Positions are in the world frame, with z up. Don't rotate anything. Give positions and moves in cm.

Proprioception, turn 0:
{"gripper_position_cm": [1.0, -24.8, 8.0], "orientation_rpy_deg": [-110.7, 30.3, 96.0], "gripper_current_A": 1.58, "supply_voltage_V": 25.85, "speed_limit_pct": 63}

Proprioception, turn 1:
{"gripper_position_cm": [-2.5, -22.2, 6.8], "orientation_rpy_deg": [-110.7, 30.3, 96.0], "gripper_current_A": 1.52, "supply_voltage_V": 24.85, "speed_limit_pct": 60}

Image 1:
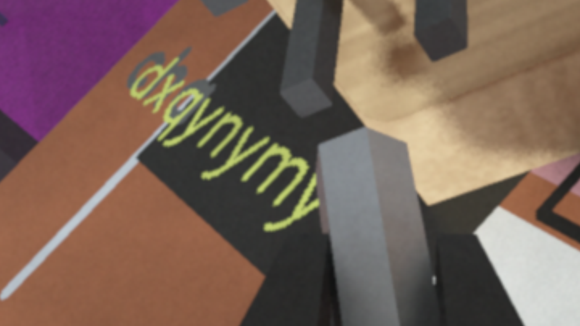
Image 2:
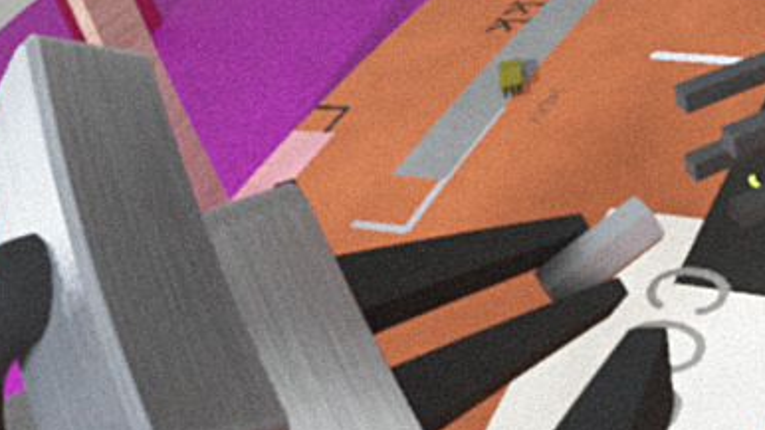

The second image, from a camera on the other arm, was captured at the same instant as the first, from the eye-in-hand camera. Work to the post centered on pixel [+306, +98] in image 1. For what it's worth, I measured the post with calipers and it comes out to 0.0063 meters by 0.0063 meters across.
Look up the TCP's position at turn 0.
[1.0, -24.8, 8.0]
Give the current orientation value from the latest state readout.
[-110.7, 30.3, 96.0]
